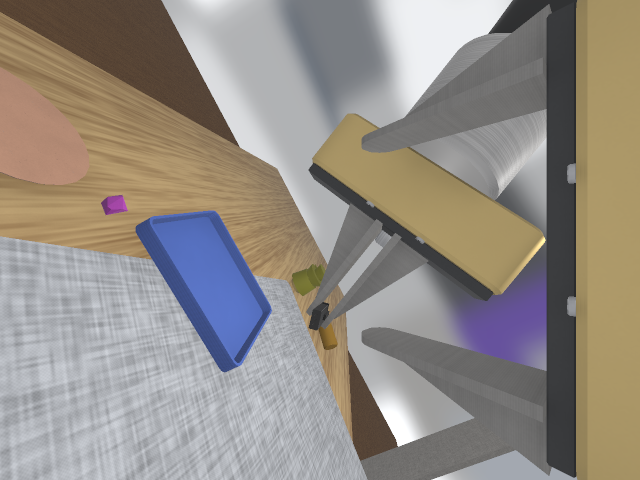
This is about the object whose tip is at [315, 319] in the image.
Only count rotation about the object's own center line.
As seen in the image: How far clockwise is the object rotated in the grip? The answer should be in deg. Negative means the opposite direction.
-26
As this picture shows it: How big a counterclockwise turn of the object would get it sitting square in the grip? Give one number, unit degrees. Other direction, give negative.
-26
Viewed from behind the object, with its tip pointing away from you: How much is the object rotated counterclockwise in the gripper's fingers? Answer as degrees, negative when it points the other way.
-26
